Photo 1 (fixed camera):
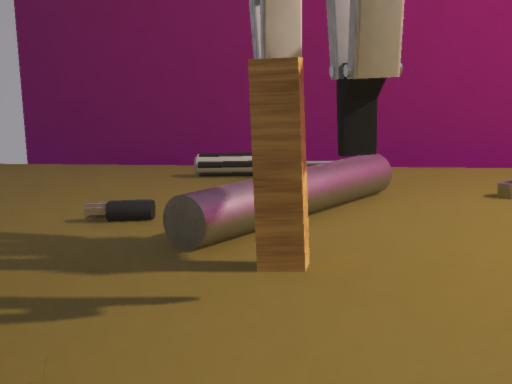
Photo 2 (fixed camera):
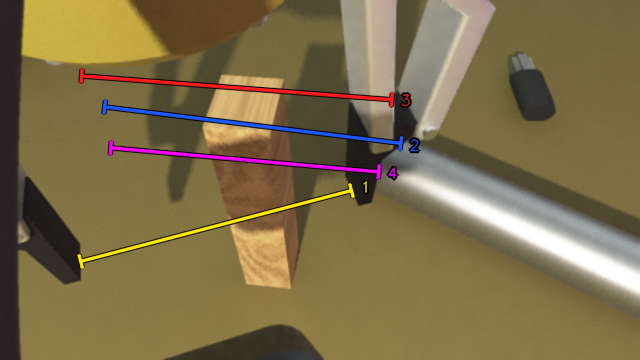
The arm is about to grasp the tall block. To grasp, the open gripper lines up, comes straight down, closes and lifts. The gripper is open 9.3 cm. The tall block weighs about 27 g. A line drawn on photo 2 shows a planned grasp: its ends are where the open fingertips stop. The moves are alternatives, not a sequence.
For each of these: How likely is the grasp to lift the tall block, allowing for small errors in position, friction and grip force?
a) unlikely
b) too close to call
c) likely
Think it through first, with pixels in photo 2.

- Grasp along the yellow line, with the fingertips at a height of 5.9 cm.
Open fingertips: (80, 261) and (351, 190)
Way in: clear.
The fingers overlap it by 4.0 cm from their tips.
They only catch its edge, so the first finger pushes it aside.
Answer: a

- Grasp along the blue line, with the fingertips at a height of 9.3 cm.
Open fingertips: (104, 106) and (400, 143)
Way in: clear.
The fingers overlap it by 0.6 cm from their tips.
Width at the pads: 2.0 cm
Once gripped, the pads press on it head-on.
Weight: about 27 g
Center of mass: (261, 199), 0.4 cm horizontally from the middle of where it's gripped
The pads can hold that.
Answer: c

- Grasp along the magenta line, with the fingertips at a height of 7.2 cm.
Open fingertips: (110, 147) and (378, 171)
Way in: clear.
The fingers overlap it by 2.6 cm from their tips.
Width at the pads: 2.0 cm
Once gripped, the pads press on it head-on.
Weight: about 27 g
Center of mass: (261, 199), 0.1 cm horizontally from the middle of where it's gripped
The pads can hold that.
Answer: c
